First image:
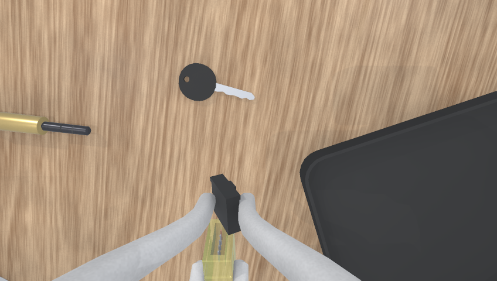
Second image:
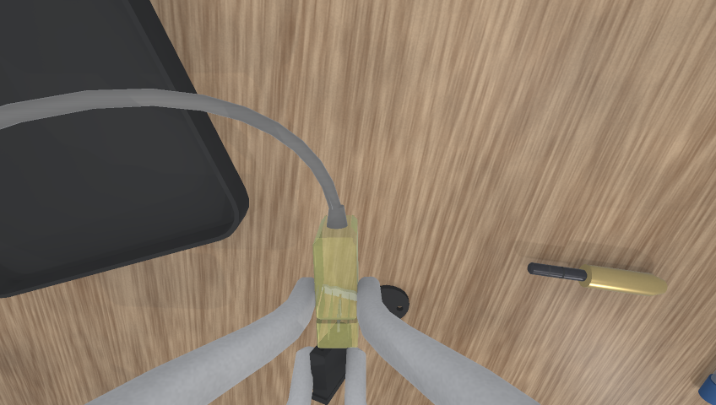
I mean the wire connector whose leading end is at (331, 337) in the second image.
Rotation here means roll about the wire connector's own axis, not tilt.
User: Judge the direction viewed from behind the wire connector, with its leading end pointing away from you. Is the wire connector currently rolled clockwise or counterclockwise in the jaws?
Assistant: counterclockwise

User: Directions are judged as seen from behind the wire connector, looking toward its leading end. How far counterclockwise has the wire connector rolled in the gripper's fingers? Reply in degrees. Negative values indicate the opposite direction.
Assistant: +26
